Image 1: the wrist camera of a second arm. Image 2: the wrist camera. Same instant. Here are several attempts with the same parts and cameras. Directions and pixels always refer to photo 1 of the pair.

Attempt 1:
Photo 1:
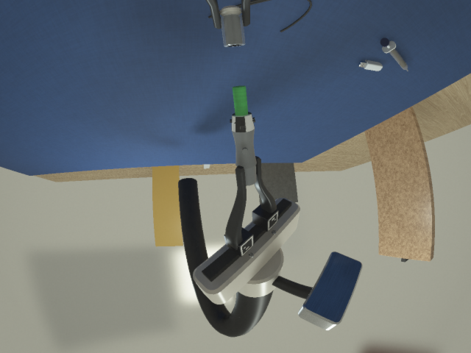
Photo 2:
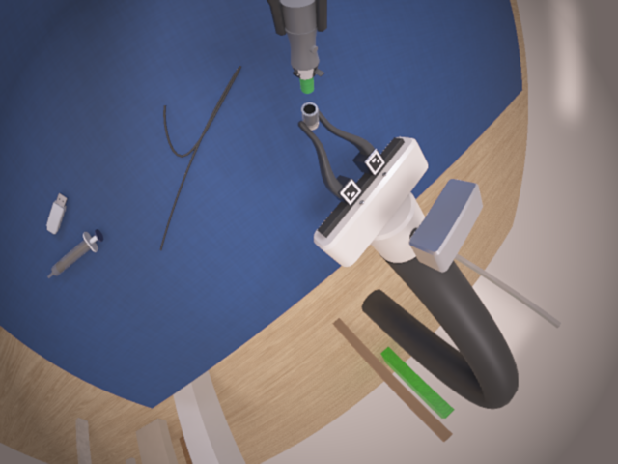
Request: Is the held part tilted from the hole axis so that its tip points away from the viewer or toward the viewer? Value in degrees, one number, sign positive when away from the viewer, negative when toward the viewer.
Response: 0

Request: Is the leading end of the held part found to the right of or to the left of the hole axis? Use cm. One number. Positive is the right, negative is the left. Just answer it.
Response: 0.0

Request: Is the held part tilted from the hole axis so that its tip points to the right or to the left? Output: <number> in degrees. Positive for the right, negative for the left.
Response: 0
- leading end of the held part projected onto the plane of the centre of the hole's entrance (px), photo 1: [234, 45]
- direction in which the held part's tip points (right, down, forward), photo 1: [-0.10, -0.81, -0.58]

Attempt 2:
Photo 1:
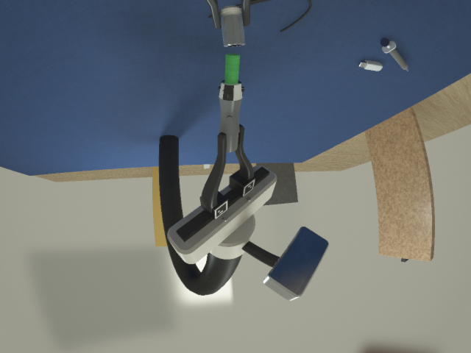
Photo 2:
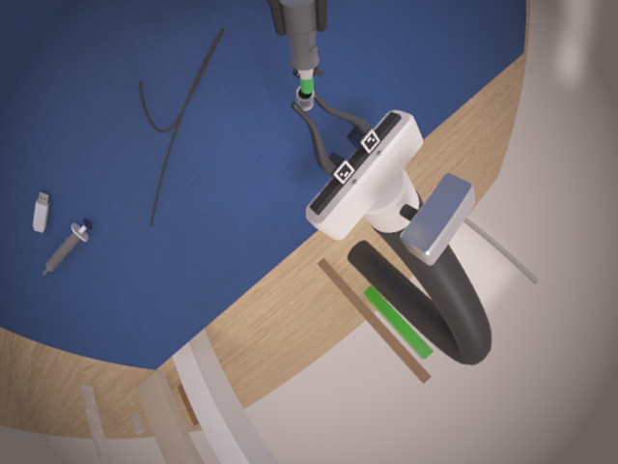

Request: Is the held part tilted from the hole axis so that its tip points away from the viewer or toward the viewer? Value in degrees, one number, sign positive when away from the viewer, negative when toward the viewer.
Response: -13

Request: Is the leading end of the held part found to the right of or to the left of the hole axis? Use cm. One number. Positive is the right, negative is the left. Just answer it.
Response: -0.2

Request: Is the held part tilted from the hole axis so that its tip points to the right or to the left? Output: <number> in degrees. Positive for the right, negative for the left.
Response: 9
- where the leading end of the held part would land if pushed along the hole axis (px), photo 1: [231, 45]
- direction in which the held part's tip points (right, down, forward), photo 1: [0.06, -0.66, -0.75]

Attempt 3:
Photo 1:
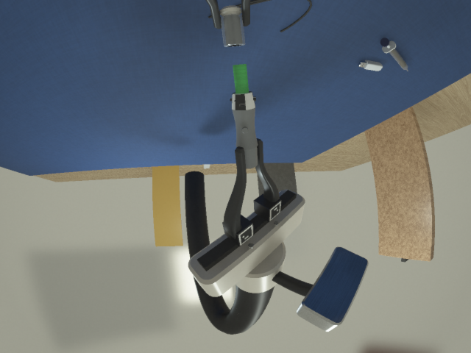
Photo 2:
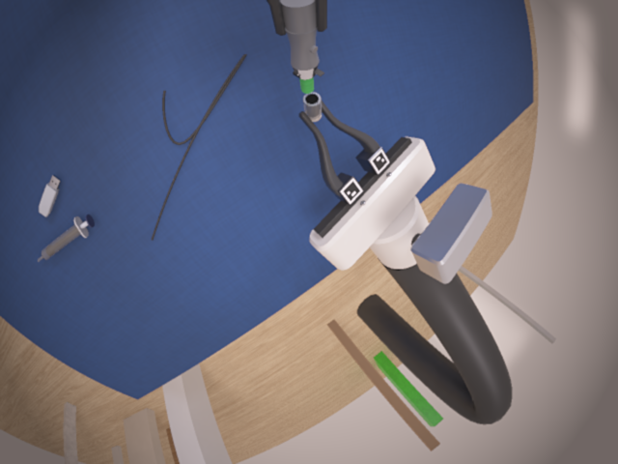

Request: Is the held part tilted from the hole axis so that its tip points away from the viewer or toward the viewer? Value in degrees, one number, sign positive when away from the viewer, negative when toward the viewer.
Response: 0

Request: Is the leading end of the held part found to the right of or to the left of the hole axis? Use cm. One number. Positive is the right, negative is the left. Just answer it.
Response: 0.2

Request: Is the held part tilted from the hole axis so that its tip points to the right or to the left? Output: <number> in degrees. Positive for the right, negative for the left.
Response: 0
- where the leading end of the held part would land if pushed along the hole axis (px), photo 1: [237, 45]
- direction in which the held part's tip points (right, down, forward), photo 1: [-0.10, -0.81, -0.58]
